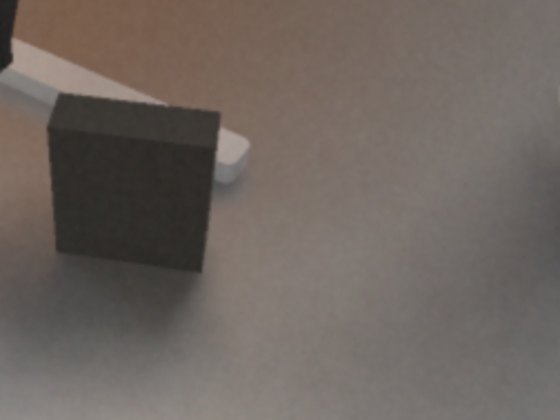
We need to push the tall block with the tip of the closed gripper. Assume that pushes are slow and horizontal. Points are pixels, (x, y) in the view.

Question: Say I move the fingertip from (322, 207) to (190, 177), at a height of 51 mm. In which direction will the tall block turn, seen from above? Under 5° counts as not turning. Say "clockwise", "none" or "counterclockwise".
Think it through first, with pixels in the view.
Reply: In the view, it goes mostly left.
The center of mass is at (133, 186). Projected to the push's height, it's at (133, 163).
The push's line passes through the center of mass.
Pushing left, through the center of mass, slides it with almost no turn.
Answer: none
